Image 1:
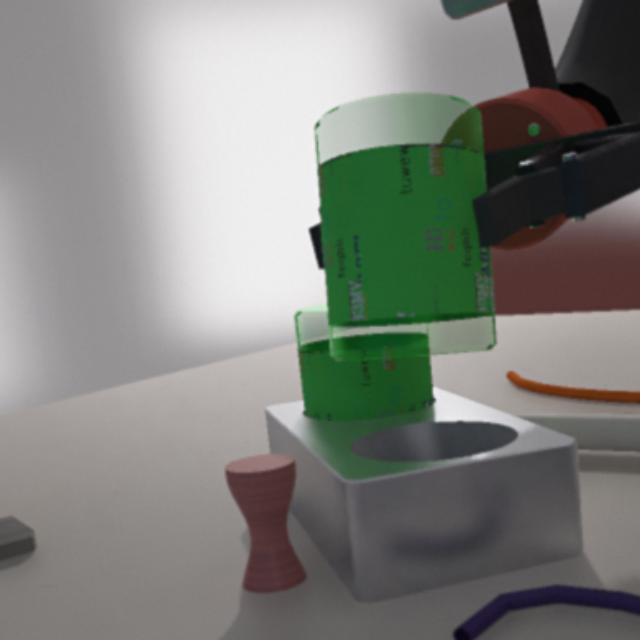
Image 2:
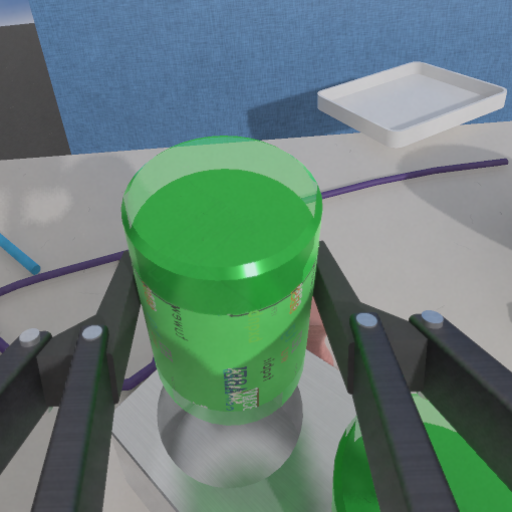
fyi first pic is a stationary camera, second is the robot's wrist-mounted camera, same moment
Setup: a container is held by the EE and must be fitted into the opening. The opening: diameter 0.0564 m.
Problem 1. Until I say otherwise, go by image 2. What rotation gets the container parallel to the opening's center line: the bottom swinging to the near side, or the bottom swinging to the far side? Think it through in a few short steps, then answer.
Bottom at (229, 345)
50 mm back along its center line: (223, 256)
If it were straight, that would be at (215, 240)
The difference has a component of 15.4 px to the near side
At about 2.24 px/mm, that's 15.4 / 2.24 = 6.9 mm
Its top leans asin(6.9 / 50) = 8° that way, so its bottom points to the far side
So: near side

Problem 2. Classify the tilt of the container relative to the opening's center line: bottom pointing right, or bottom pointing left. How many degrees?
2 degrees left

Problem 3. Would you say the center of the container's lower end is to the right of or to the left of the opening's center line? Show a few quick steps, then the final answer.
Bottom at (229, 345), opening at (228, 403)
Gap along the axis ≈ 28.9 mm
Pushed straight in, it lands at (235, 394)
Its miss has a component of 7.6 px right
Scale that way ≈ 2.55 px/mm
Offset = 7.6 / 2.55 = 3.0 mm
So: right

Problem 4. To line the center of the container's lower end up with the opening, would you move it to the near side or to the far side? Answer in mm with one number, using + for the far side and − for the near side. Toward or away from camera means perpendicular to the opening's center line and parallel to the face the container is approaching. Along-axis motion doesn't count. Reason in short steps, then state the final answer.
Image 2: bottom at (229, 345), opening at (228, 403)
Image 1: bottom at (414, 355), opening at (433, 439)
Let g be the gap along the axis, d the offset away from image 2's camera, and s the offset to the right in image 2
s ≈ 3.0 mm
In image 2 it looks 17.8 mm out along the axis: 0.52 g + 0.85 d - 0.01 s = 17.8
In image 1 it looks 27.7 mm out along the axis: 0.97 g - 0.21 d + 0.09 s = 27.7
Solving: g = 29.0 mm, d = 3.2 mm
So: -3.2
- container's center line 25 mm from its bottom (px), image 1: (408, 279)
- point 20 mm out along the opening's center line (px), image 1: (428, 380)
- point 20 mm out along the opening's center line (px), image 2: (224, 370)
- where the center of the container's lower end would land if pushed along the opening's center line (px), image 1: (421, 441)

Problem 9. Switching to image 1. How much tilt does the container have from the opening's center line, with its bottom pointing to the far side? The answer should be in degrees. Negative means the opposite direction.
-8

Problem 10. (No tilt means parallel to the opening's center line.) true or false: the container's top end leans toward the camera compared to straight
false
